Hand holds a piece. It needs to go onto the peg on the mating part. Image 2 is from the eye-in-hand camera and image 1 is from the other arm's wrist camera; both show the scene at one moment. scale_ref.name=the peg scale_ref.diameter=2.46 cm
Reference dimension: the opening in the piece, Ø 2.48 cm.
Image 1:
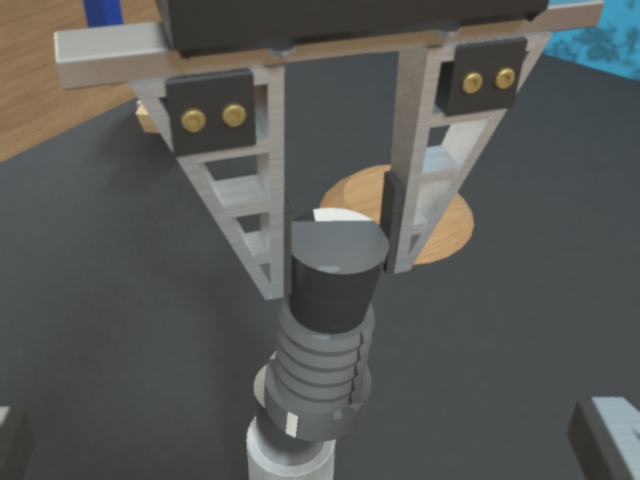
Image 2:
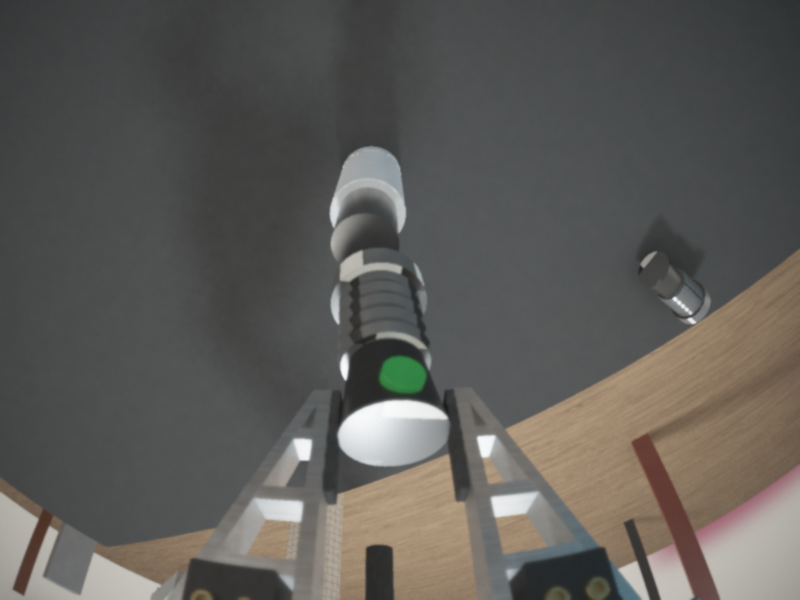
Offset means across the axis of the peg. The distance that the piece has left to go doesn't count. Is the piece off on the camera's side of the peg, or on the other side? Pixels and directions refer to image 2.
the other side

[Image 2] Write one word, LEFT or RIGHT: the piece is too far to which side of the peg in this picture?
RIGHT

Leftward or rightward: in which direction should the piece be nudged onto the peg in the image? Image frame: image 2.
Leftward

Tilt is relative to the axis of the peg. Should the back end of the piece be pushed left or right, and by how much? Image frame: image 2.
Left, 4.0°

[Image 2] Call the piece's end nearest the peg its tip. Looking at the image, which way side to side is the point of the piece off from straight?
Left
